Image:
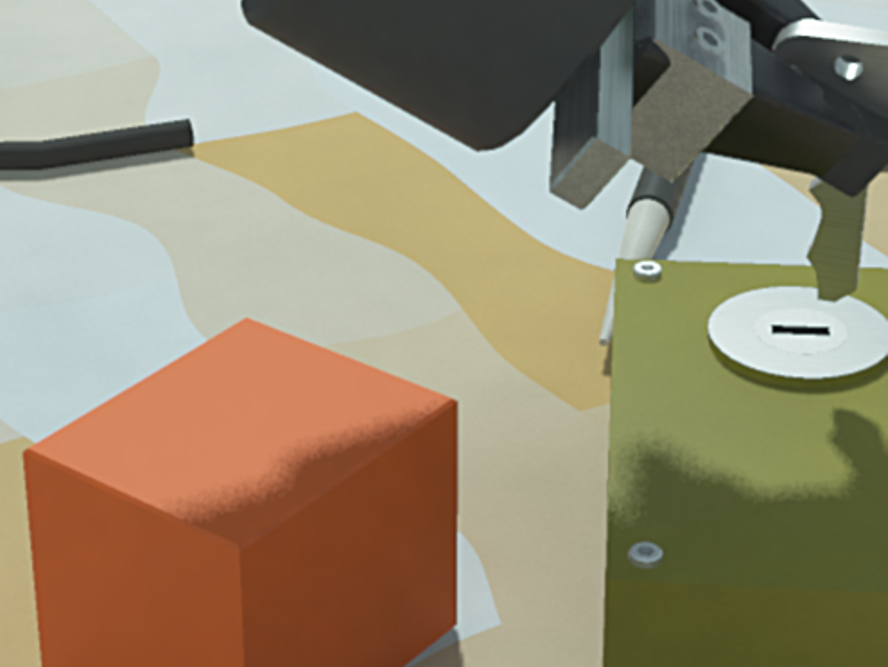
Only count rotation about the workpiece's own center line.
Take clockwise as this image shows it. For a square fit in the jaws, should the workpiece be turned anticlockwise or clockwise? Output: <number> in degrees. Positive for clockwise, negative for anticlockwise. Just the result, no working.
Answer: -12
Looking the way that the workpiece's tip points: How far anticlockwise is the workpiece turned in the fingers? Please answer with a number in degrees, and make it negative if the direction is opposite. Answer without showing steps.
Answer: -12
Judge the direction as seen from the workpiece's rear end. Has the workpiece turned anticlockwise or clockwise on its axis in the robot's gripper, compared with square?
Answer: Clockwise
